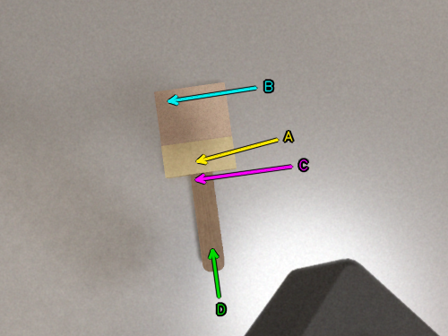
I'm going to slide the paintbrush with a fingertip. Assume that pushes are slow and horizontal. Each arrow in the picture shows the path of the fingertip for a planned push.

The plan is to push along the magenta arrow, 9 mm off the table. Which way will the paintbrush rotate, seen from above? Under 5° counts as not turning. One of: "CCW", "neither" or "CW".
CW
